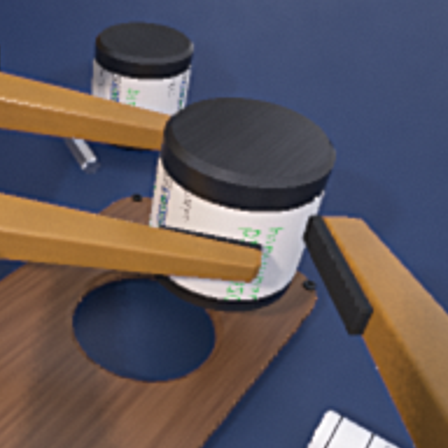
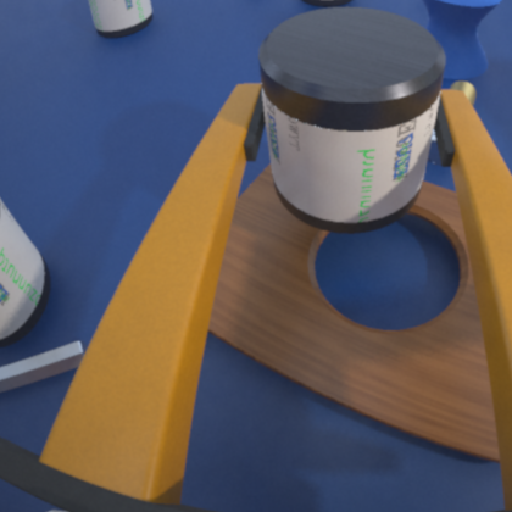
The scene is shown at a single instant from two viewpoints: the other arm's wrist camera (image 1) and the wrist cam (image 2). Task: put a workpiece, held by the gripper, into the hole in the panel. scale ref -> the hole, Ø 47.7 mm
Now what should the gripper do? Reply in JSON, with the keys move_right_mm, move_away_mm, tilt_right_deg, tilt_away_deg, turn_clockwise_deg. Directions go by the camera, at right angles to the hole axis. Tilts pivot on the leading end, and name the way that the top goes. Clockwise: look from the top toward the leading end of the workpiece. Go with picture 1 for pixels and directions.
{"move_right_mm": -19.0, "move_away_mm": -14.1, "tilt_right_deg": 0, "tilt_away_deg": 0, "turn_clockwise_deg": 0}
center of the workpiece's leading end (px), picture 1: x=216, y=264
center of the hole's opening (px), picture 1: x=144, y=319
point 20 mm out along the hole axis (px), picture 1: x=151, y=275
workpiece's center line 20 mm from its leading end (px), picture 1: x=229, y=215
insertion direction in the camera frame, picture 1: [-0.04, 0.76, 0.64]
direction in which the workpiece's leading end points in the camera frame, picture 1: [-0.04, 0.76, 0.64]
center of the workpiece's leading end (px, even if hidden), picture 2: x=347, y=178
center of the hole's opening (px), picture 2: x=389, y=260
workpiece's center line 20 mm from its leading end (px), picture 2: x=349, y=129
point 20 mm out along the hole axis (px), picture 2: x=396, y=222
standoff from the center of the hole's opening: 17.8 mm
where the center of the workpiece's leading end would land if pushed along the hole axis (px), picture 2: x=346, y=213
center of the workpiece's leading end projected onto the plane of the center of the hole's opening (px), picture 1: x=207, y=302

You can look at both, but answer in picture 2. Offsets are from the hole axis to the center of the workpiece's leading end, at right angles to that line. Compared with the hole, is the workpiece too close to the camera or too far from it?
Too far

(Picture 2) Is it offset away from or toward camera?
Away
